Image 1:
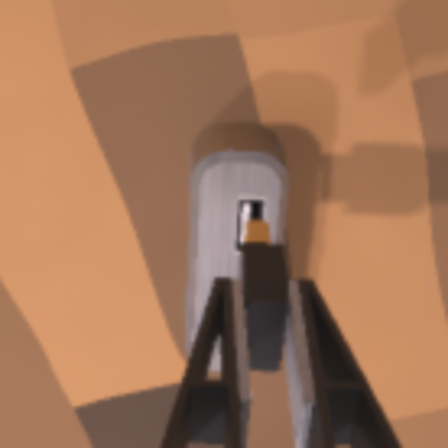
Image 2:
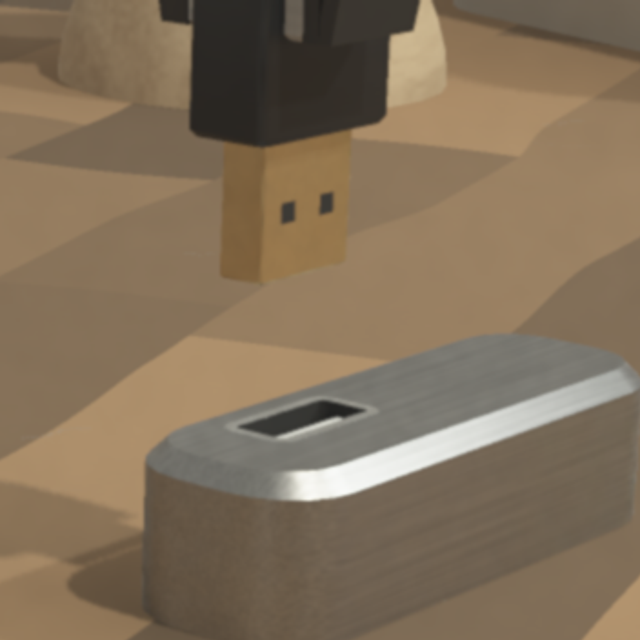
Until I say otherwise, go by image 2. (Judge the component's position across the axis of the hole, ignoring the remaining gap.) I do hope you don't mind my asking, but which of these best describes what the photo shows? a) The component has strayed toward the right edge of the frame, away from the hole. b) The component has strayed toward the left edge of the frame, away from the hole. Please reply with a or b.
b

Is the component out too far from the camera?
No
